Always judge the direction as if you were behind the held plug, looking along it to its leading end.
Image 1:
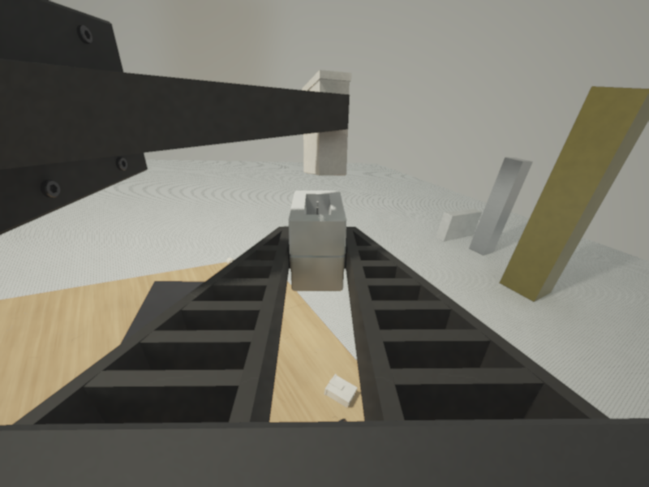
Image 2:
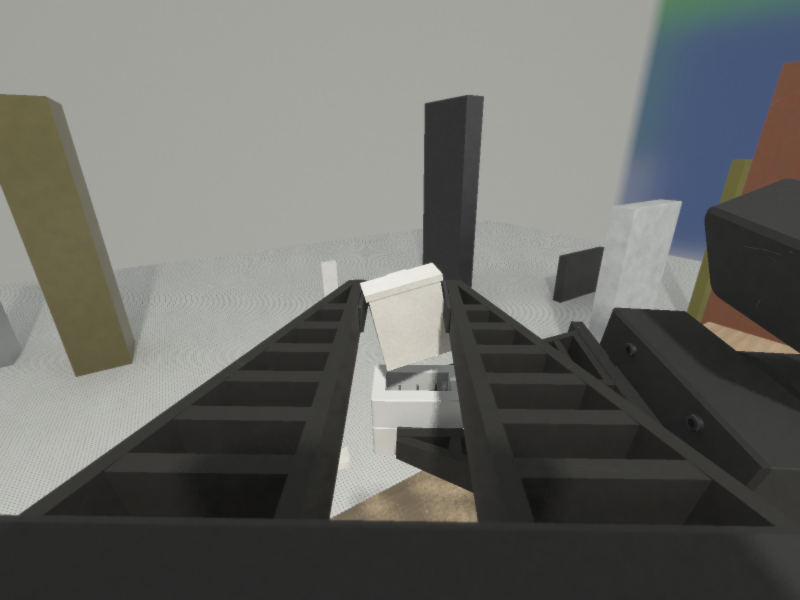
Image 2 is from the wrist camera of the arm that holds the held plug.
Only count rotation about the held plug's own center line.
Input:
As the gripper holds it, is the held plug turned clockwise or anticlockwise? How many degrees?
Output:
15° anticlockwise
